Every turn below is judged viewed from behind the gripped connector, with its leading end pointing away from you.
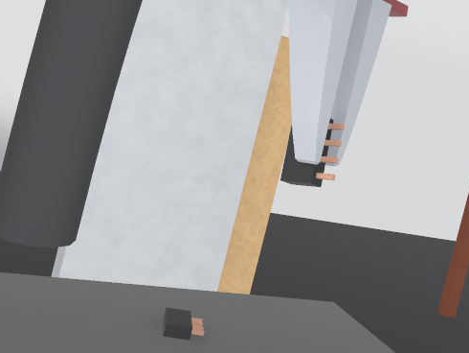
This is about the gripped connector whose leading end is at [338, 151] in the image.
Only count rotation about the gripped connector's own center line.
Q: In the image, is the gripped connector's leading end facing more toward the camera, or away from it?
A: toward
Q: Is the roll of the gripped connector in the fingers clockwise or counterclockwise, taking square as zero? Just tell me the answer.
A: counterclockwise
